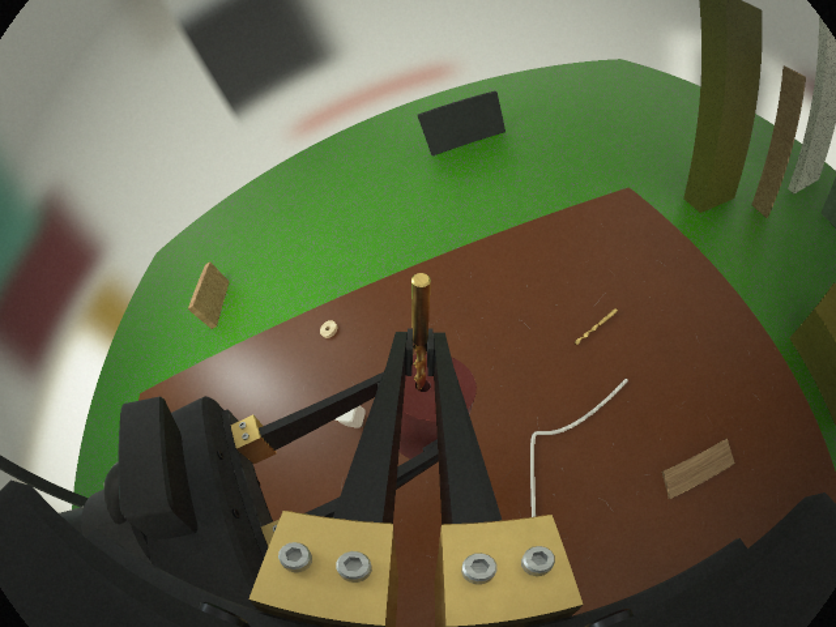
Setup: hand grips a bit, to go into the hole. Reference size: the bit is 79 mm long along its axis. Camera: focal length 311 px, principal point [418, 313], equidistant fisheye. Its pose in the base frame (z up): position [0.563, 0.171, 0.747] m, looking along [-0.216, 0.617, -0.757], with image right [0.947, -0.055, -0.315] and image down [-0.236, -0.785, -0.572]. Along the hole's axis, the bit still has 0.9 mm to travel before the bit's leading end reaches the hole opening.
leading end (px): [419, 384]
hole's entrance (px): [422, 385]
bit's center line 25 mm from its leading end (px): [419, 362]
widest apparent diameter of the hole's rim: 15 px
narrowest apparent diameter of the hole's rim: 12 px
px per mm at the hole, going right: 1.9
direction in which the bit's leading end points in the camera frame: [0.00, 0.60, 0.80]
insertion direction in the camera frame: [-0.05, 0.79, 0.62]
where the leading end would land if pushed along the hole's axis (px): [419, 385]
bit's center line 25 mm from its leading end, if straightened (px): [422, 351]
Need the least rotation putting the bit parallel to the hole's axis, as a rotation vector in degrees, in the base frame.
[-14, 4, 5]
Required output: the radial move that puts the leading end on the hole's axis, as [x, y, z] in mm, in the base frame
[1.7, 0.1, -0.7]
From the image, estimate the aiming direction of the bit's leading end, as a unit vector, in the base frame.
[-0.32, 0.02, -0.95]
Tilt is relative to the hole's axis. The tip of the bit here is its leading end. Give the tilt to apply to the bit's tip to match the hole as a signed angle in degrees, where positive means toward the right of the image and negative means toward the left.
-2°
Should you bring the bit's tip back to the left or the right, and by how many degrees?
The left, 2°
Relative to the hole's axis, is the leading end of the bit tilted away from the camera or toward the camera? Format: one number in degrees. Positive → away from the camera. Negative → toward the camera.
15
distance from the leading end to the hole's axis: 1.8 mm
